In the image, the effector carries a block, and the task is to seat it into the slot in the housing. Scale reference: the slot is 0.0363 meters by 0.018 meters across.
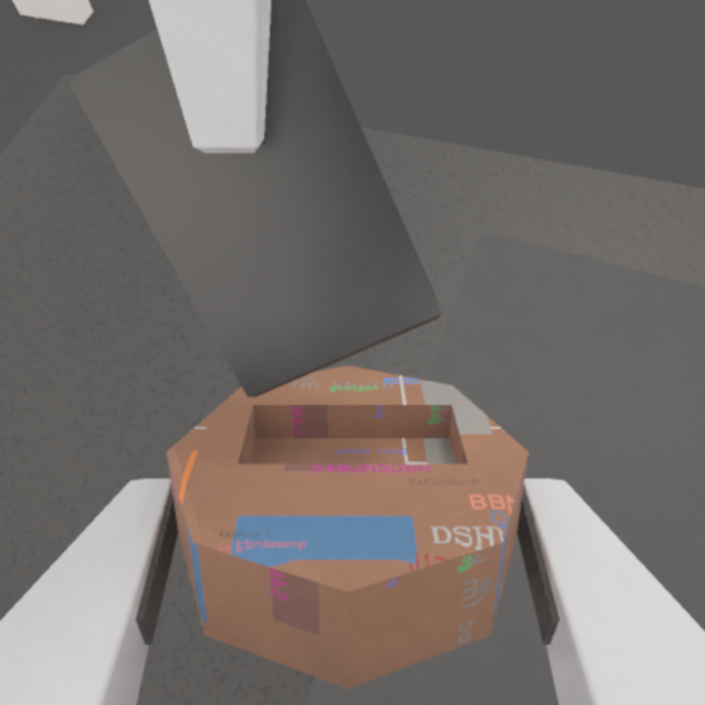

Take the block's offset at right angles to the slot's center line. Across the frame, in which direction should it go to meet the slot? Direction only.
right
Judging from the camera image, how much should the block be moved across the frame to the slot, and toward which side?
1 mm toward the right
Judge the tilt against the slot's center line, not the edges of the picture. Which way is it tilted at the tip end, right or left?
right
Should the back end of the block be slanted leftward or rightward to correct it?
It should be slanted rightward.
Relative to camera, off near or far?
Near
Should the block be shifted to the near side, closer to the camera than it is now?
No
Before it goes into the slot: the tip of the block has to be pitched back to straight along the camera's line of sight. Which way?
Away from the lens
